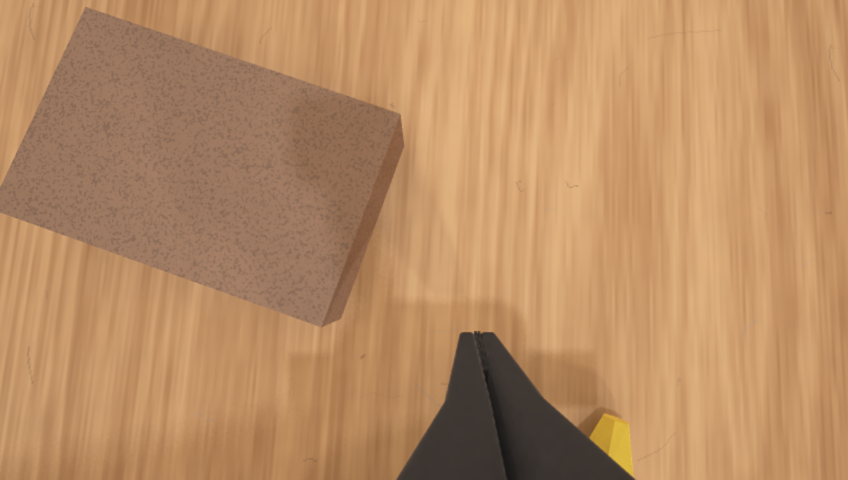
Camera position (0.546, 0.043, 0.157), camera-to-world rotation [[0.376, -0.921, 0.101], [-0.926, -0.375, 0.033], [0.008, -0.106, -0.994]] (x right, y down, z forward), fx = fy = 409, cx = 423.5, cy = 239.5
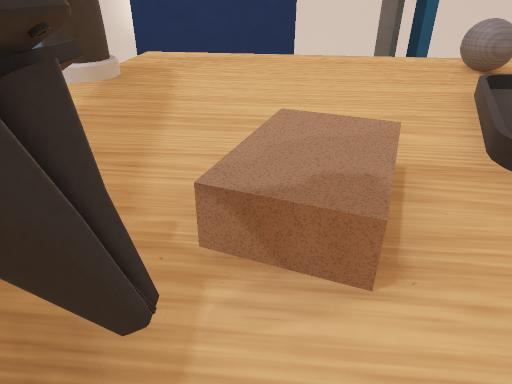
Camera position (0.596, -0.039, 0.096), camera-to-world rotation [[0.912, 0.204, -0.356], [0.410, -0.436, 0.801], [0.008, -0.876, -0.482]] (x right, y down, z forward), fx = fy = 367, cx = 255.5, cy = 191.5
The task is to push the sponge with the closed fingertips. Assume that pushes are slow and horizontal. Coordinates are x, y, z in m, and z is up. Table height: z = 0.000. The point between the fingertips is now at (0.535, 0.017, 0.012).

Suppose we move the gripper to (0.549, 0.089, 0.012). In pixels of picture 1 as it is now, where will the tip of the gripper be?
(305, 228)

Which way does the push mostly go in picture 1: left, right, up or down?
left

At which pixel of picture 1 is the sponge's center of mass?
(222, 173)

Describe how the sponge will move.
It slides along with almost no turn.
